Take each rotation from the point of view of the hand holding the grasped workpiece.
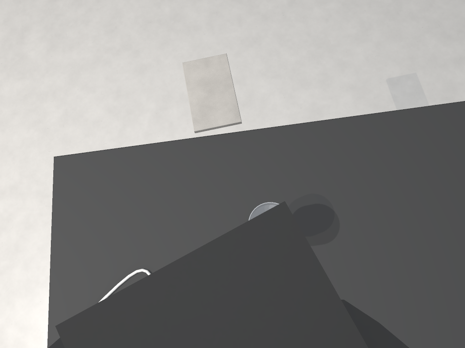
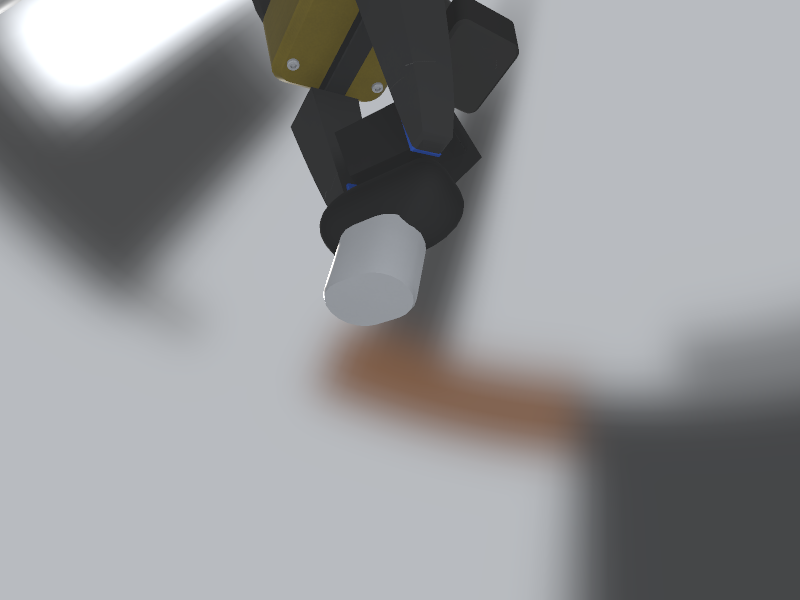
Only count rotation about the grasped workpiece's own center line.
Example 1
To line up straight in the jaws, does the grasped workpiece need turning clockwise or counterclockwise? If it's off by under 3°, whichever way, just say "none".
clockwise

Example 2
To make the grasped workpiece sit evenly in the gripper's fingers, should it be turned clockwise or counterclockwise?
clockwise
